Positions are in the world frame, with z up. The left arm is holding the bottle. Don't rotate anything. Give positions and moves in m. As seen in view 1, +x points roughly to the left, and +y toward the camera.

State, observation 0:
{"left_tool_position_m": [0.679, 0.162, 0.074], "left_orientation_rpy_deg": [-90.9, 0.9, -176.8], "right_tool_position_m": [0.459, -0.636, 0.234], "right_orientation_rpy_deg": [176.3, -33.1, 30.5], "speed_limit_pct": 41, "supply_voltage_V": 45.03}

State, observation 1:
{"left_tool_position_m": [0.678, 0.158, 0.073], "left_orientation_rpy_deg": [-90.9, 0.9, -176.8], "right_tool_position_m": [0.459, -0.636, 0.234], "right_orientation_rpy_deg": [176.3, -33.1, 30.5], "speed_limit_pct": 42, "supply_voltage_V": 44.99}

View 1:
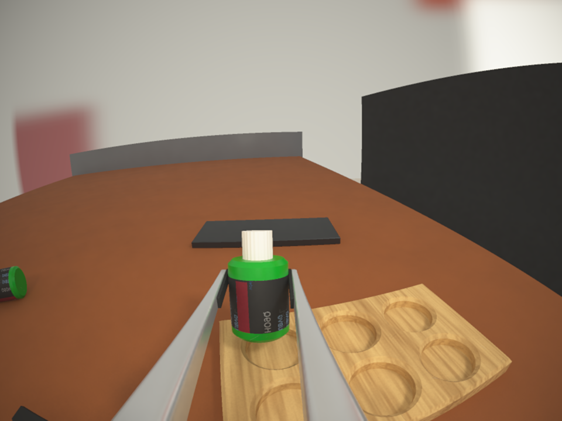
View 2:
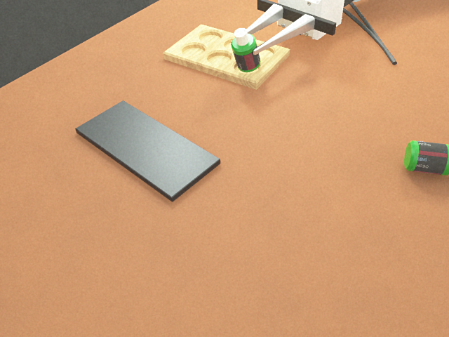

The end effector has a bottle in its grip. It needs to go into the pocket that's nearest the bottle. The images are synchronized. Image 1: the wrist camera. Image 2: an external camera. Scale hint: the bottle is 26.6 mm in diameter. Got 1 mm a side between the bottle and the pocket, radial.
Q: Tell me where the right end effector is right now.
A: [0.459, -0.636, 0.234]

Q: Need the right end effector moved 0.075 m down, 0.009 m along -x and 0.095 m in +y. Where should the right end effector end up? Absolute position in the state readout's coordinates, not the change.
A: [0.450, -0.541, 0.159]

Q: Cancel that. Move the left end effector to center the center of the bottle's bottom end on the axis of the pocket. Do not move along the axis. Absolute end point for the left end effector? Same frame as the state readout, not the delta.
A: [0.671, 0.161, 0.073]
